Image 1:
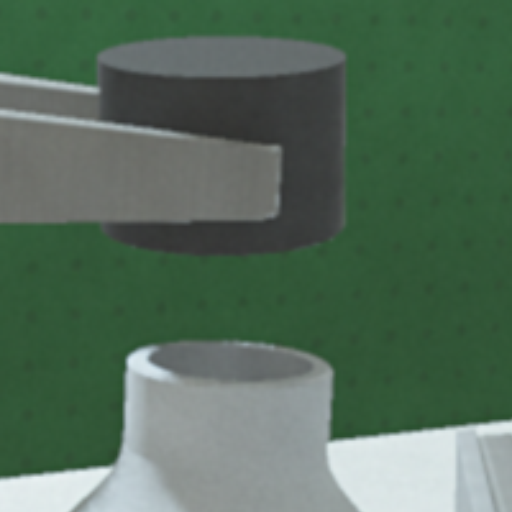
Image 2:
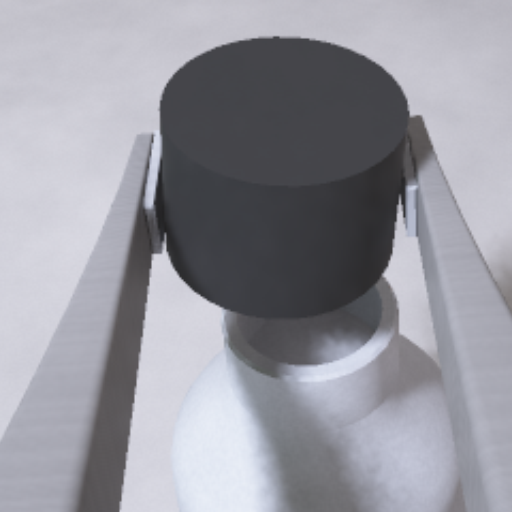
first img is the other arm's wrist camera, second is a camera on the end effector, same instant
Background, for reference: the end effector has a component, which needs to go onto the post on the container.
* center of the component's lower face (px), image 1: (222, 225)
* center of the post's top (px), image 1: (230, 361)
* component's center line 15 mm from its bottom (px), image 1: (221, 124)
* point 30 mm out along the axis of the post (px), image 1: (240, 157)
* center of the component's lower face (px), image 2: (280, 233)
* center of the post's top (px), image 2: (309, 308)
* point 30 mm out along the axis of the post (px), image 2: (298, 166)
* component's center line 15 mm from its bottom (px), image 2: (283, 158)
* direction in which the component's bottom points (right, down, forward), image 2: [-0.05, 0.84, 0.54]
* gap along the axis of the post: 19.4 mm
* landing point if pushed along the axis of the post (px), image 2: (288, 321)
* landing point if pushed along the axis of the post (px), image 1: (215, 355)
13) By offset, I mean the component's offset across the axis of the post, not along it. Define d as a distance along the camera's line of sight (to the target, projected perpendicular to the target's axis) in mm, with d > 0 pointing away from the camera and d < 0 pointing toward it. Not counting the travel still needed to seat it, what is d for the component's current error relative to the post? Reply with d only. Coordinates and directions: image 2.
-2.5
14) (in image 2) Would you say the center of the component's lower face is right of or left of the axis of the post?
left
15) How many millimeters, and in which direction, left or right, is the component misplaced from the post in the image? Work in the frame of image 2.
3.7 mm, left
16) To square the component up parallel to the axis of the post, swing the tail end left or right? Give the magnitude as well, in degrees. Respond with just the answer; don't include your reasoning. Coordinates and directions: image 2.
5.6 deg left
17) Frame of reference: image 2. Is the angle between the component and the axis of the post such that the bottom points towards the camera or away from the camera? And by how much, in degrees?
2.6 deg away
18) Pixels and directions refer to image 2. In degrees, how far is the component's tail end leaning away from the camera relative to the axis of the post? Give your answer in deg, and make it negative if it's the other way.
-2.6
